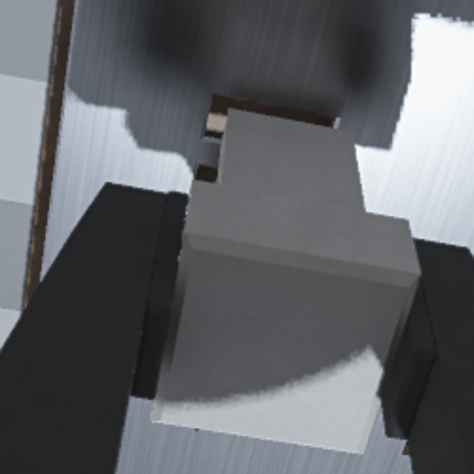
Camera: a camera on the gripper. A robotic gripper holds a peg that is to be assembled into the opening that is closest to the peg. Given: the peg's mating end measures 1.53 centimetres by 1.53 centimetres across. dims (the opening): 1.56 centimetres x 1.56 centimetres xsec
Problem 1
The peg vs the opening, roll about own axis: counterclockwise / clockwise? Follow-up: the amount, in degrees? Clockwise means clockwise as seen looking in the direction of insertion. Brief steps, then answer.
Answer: Across its tip, its midline runs from [224, 163] to [331, 183]
Matched to the opening, that would run from [224, 162] to [331, 184]
So it's rolled about 1° counterclockwise
=> Counterclockwise, 1°

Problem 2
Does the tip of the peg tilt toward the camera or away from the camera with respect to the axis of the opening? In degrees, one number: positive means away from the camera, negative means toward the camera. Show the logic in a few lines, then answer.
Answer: Tip at [278, 173]
30 mm back along its center line: [279, 304]
If it were straight, that would be at [291, 316]
The difference has a component of 12.9 px toward the camera
At about 8.08 px/mm, that's 12.9 / 8.08 = 1.6 mm
Its back end leans asin(1.6 / 30) = 3° that way, so its tip points away from the camera
=> 3

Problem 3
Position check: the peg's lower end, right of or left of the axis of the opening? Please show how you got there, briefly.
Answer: Tip at [278, 173], opening at [261, 163]
Gap along the axis ≈ 3.7 mm
Pushed straight in, it lands at [277, 159]
Its miss has a component of 15.5 px right
Scale that way ≈ 7.88 px/mm
Offset = 15.5 / 7.88 = 2.0 mm
=> Right

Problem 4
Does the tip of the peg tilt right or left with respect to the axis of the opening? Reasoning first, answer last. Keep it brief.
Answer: Tip at [278, 173]
30 mm back along its center line: [279, 304]
If it were straight, that would be at [291, 316]
The difference has a component of 11.2 px left
At about 9.97 px/mm, that's 11.2 / 9.97 = 1.1 mm
Its back end leans asin(1.1 / 30) = 2° that way, so its tip points right
=> Right
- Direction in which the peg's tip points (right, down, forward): [-0.02, -0.51, 0.86]
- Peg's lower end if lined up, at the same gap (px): [262, 177]
